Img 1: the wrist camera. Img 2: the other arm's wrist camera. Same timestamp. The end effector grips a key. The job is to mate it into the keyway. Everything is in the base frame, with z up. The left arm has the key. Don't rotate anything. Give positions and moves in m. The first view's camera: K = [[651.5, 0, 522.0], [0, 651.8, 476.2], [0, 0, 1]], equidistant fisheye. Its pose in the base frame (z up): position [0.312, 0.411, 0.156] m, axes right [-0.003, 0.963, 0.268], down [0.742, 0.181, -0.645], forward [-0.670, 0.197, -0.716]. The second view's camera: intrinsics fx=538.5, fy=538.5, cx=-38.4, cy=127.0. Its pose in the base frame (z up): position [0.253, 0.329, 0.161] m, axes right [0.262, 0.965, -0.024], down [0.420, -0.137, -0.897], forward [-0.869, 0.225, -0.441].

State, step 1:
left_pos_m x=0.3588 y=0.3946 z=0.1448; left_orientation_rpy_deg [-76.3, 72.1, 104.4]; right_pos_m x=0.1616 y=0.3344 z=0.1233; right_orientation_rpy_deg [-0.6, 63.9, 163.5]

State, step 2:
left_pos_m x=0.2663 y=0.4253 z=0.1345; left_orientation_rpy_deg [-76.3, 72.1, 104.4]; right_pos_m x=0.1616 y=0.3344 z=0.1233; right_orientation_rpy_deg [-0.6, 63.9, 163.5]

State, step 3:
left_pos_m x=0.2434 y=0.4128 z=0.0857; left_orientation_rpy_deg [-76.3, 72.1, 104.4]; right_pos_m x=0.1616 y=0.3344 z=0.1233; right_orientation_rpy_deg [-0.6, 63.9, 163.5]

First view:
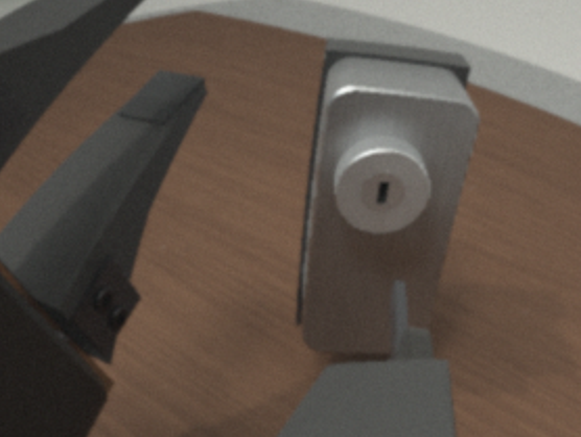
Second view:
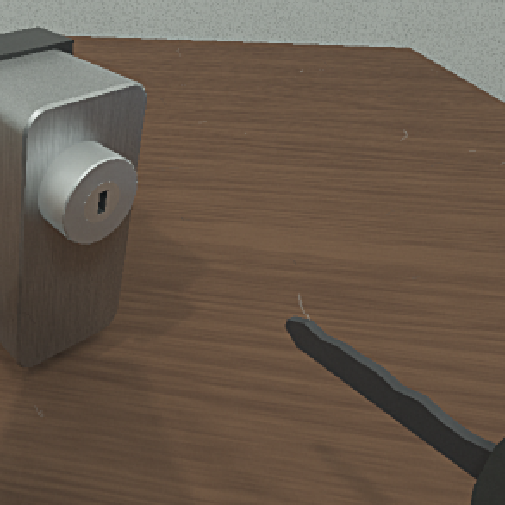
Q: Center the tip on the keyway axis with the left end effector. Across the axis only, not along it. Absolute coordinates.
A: x=0.2432 y=0.4136 z=0.0828
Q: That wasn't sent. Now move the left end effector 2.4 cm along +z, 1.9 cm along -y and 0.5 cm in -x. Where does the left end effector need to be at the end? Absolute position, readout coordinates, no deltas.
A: x=0.2384 y=0.3938 z=0.1097
